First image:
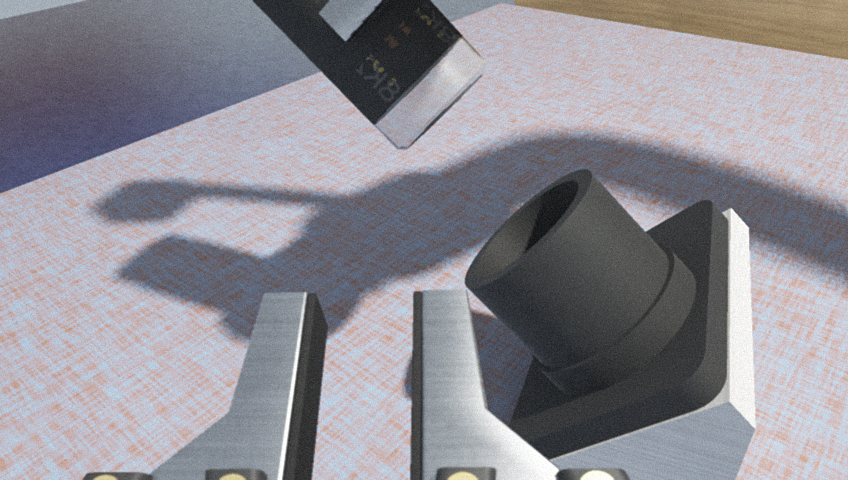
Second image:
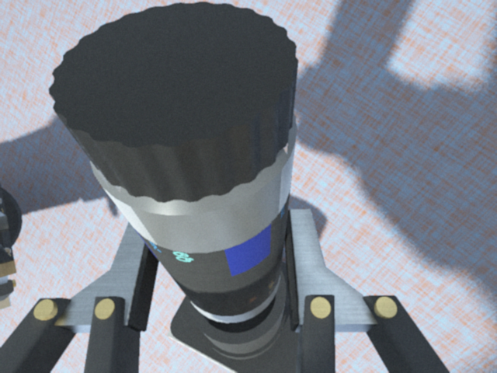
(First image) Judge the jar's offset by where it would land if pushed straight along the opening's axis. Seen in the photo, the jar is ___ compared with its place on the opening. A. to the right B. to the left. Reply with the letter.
A
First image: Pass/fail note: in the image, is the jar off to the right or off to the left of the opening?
Off to the right
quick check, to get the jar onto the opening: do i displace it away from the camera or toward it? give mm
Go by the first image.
toward the camera, 1.5 mm
